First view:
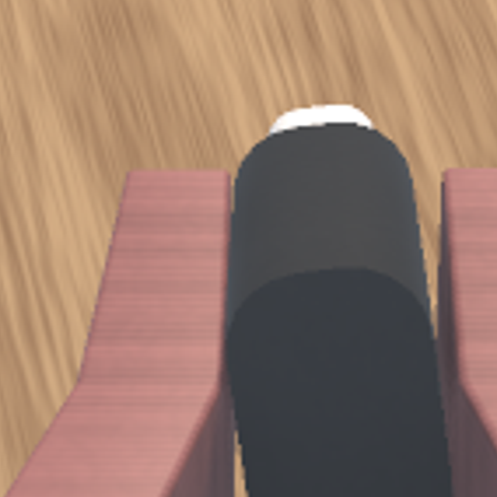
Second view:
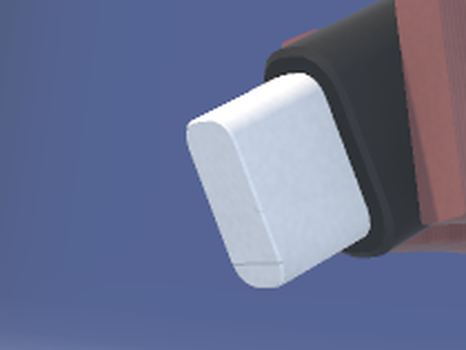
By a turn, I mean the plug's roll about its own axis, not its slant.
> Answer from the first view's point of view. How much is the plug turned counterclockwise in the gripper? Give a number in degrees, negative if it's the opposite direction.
+7.1
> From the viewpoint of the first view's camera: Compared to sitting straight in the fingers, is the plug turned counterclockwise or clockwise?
Counterclockwise
